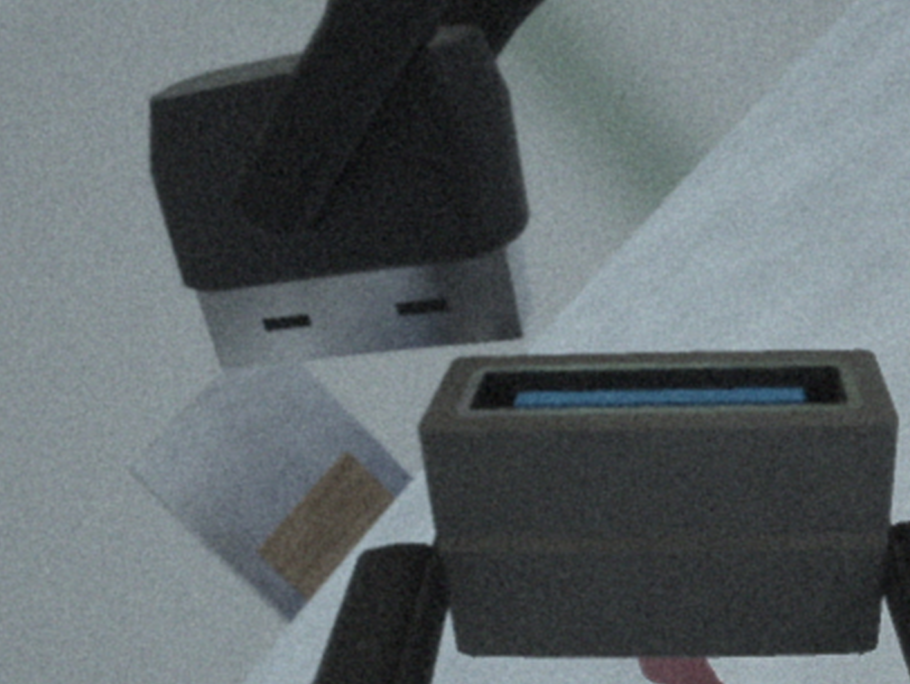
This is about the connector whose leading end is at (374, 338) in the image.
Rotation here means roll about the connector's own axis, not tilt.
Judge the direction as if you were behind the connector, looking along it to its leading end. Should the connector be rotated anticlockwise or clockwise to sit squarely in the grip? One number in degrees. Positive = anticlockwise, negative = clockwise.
-11

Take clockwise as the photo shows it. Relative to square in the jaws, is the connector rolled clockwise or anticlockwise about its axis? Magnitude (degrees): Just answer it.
11 degrees anticlockwise

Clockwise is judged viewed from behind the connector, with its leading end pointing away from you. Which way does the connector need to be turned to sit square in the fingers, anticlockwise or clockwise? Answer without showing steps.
clockwise
